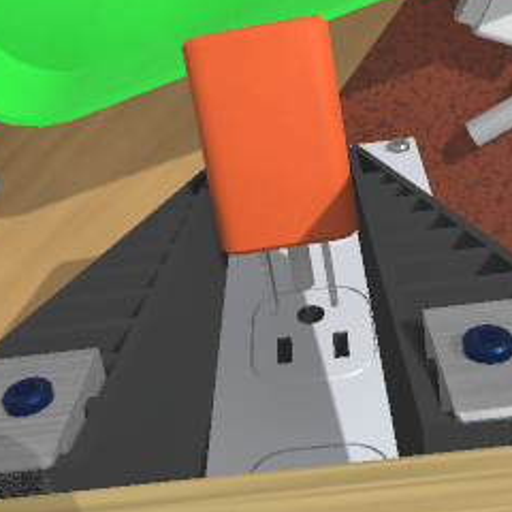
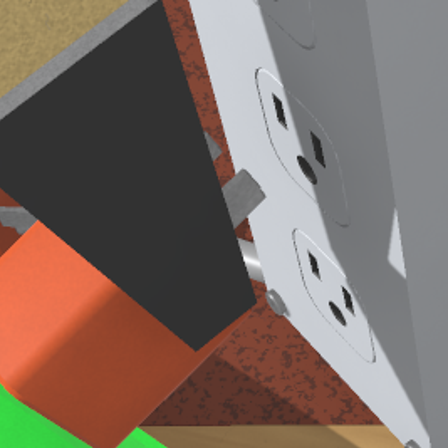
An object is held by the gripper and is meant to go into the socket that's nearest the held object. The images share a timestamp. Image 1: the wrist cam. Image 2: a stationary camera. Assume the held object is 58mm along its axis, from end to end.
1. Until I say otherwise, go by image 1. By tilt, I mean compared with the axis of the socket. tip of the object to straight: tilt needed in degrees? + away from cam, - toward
+19°
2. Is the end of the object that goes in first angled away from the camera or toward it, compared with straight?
toward
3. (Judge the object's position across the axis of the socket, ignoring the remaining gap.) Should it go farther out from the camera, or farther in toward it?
Farther out from the camera, 3 mm.
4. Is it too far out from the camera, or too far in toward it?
Too far in toward the camera, 3 mm.
